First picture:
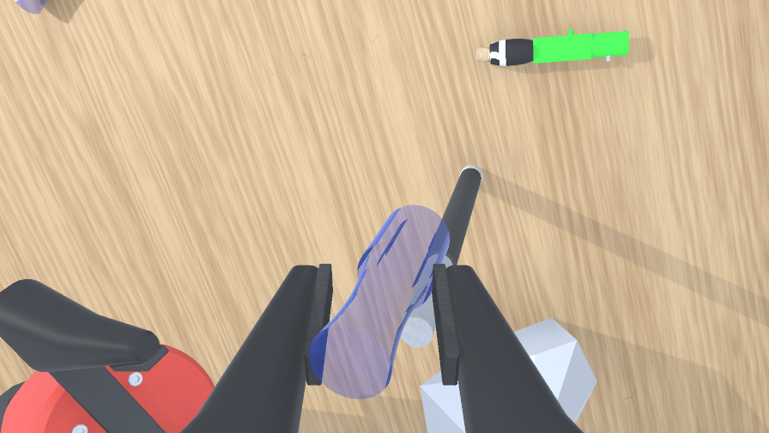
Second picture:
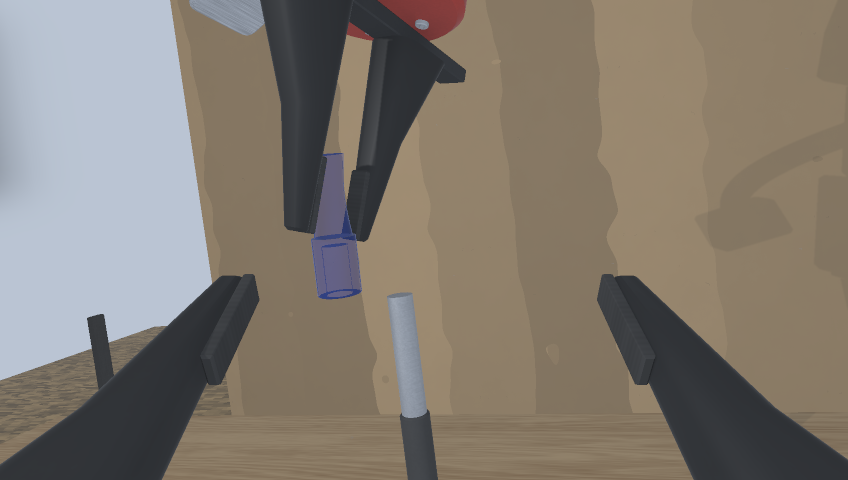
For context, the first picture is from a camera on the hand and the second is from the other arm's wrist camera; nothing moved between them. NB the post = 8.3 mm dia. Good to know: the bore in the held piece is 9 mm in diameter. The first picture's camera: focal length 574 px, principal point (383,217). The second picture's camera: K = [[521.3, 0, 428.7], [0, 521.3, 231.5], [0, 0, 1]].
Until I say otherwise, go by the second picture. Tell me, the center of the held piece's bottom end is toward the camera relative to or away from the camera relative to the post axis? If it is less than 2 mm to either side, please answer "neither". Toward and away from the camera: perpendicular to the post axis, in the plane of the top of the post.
away
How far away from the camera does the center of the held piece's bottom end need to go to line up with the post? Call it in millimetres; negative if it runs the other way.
-15.9
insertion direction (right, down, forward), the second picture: [0.12, 0.99, 0.06]
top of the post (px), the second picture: (399,295)
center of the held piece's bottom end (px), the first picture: (416,236)
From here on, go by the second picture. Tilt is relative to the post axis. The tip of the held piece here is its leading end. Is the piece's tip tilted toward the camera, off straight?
No.
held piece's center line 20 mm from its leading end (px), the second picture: (333,237)
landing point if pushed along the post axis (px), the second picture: (340,295)
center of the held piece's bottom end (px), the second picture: (340,293)
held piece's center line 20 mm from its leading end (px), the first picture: (394,277)
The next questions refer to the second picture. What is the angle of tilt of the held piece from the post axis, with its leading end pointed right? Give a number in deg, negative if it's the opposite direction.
-1
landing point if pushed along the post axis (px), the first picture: (416,235)
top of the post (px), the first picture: (416,332)
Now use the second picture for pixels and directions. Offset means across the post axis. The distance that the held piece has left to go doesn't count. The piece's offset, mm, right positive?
-19.6 mm
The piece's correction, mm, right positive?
19.6 mm
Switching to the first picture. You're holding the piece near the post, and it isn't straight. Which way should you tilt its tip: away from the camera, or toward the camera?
away
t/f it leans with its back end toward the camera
false
